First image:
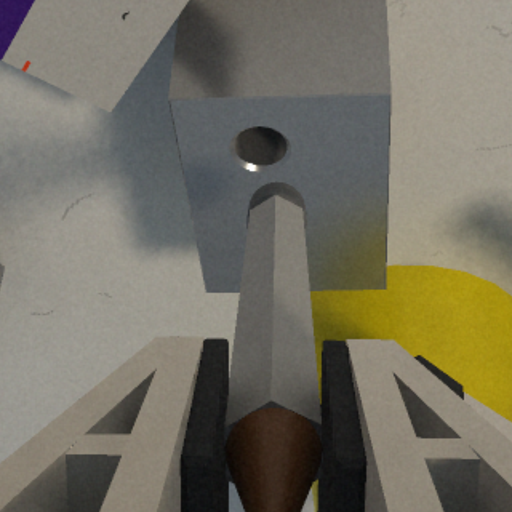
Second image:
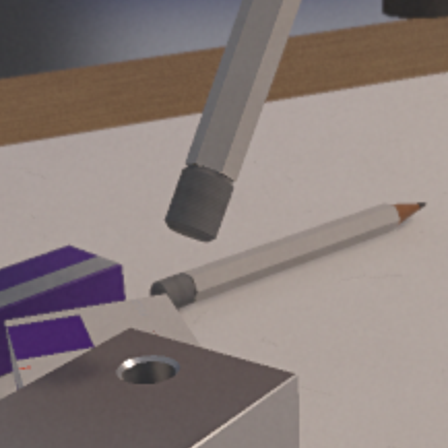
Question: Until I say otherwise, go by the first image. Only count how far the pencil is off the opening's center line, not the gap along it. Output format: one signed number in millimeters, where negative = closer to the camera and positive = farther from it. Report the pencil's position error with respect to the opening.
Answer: -8.9

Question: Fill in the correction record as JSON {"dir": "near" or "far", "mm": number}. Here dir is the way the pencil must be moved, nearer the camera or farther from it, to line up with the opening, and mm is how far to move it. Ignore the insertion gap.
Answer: {"dir": "far", "mm": 8.9}

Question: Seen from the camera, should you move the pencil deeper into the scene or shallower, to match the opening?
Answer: Deeper

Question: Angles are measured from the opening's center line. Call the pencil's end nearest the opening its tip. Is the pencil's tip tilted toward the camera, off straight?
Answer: No.

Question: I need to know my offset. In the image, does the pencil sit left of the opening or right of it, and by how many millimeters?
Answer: Right of it, 3.3 mm

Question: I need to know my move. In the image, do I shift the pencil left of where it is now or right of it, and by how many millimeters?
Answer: Left of it, 3.3 mm
